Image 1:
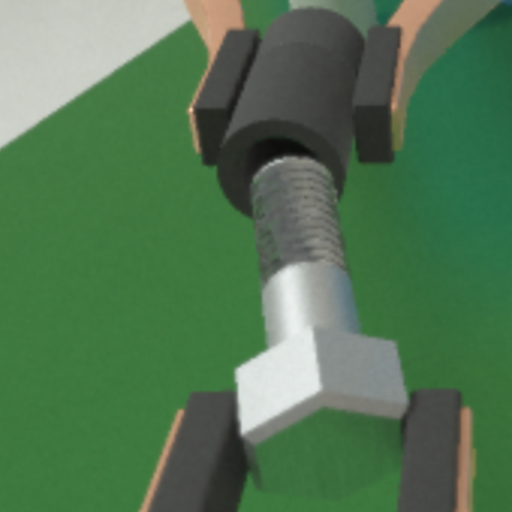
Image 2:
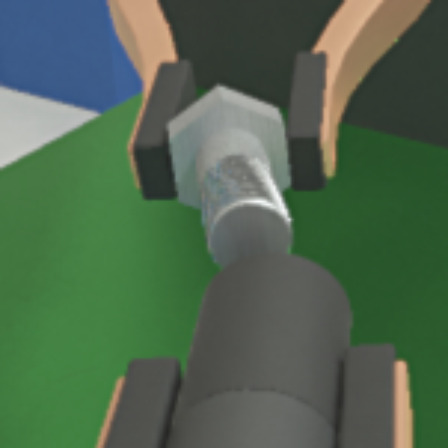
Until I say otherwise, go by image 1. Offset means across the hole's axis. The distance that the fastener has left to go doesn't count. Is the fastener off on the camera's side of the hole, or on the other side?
the camera's side
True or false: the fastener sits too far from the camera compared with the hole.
False
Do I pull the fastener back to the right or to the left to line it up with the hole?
left
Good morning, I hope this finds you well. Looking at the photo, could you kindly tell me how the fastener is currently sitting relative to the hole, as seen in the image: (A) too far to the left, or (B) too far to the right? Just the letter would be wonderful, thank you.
B
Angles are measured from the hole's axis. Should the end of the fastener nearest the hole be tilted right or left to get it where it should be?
right
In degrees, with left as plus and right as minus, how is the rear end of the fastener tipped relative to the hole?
-15.5°
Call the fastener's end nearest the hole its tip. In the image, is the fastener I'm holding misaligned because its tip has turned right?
No
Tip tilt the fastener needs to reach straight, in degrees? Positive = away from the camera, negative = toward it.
+5.6°
